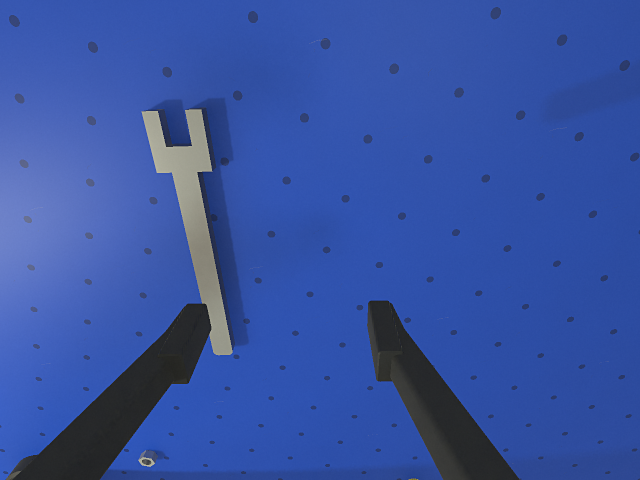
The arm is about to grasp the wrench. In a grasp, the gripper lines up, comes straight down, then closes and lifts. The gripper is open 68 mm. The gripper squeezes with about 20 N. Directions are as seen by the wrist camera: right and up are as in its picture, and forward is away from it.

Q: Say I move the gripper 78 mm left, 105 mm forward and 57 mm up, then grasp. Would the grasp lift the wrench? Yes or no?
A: Yes
